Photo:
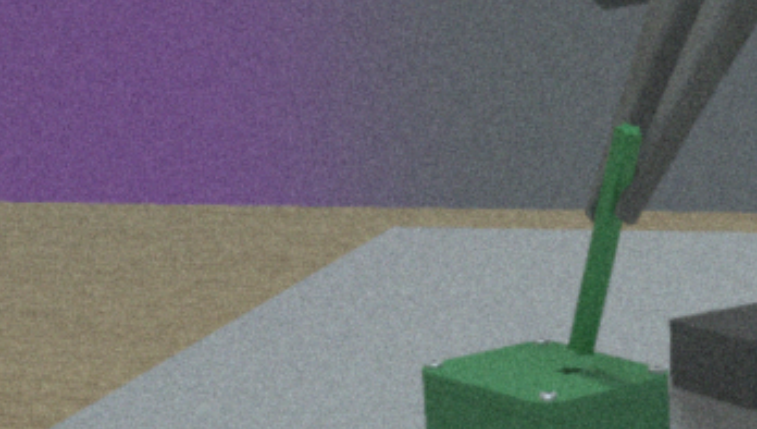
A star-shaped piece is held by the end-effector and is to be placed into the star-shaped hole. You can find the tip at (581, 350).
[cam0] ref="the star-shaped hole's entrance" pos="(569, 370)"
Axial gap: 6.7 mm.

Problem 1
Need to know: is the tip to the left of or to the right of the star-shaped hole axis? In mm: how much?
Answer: Right, 3.9 mm

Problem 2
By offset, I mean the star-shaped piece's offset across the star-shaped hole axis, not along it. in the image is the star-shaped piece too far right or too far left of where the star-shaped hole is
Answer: too far right

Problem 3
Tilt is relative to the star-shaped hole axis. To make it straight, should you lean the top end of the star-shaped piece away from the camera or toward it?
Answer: away

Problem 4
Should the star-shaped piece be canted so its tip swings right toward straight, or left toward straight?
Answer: Right

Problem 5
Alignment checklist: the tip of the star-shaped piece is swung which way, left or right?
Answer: left

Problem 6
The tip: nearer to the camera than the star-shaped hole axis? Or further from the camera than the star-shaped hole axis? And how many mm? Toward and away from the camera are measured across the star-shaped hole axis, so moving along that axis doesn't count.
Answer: Can't tell exactly from this view: somewhere between 3.0 mm nearer and 9.0 mm further. I'd look again from closer, or from another side.

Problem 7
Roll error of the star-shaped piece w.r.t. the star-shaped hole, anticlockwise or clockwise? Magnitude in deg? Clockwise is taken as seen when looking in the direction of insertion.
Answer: Hard to tell from this view: somewhere between 10.0° clockwise and 27.0° anticlockwise. A closer look or another angle would help.
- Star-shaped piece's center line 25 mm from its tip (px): (595, 284)
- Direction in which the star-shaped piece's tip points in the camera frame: [-0.24, 0.81, 0.53]
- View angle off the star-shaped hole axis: 75.8°
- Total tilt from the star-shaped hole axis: 20.8°
